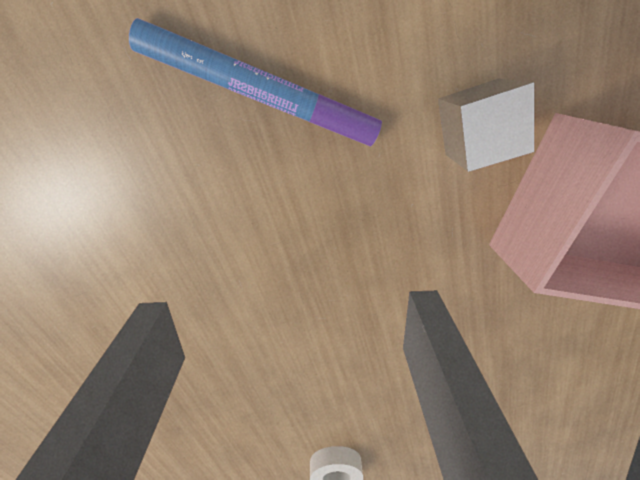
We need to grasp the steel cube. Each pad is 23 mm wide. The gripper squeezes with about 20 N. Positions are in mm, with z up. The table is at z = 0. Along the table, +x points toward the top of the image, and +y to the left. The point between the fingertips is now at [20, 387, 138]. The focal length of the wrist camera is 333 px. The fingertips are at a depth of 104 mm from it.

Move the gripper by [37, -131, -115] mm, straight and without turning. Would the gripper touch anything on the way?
Yes.

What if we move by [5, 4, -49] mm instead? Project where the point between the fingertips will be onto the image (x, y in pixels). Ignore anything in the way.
[287, 235]

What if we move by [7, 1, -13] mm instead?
[289, 281]
